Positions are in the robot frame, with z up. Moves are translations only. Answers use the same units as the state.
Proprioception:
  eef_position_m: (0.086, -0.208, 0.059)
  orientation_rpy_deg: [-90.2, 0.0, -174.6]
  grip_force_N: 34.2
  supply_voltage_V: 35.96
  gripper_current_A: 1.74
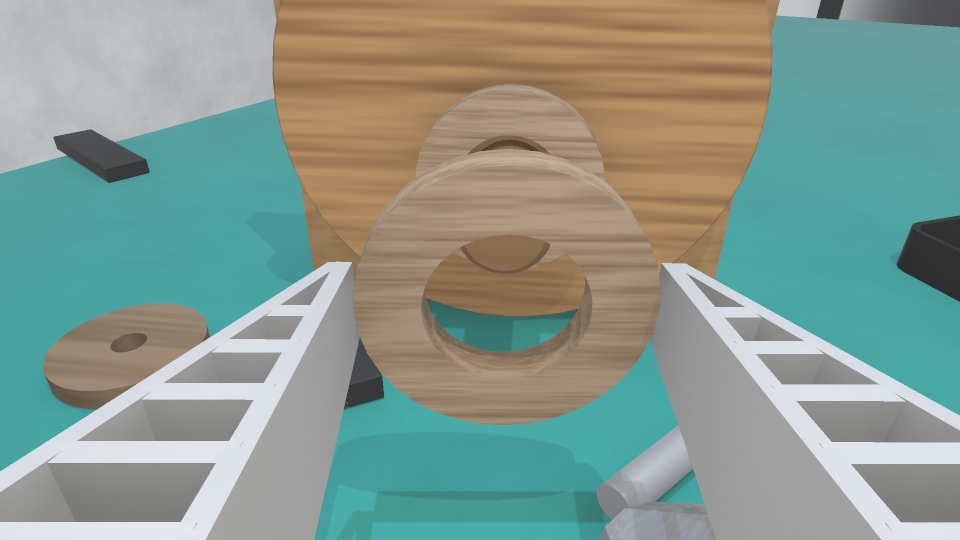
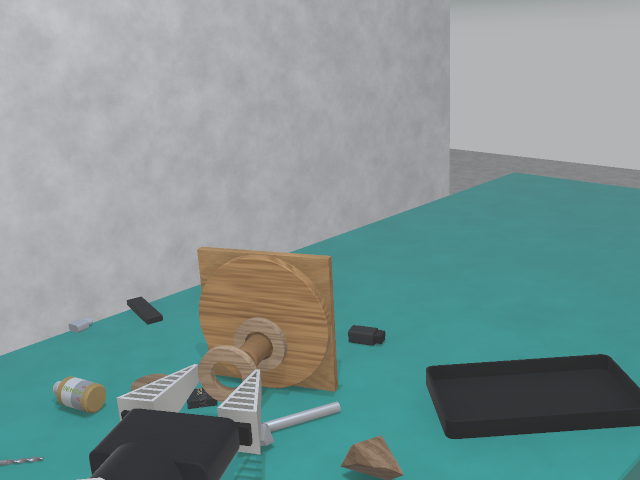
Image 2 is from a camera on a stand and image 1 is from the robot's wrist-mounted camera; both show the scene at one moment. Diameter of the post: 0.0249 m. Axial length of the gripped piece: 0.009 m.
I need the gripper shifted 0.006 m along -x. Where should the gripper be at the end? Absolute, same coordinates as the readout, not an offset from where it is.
(0.080, -0.208, 0.059)
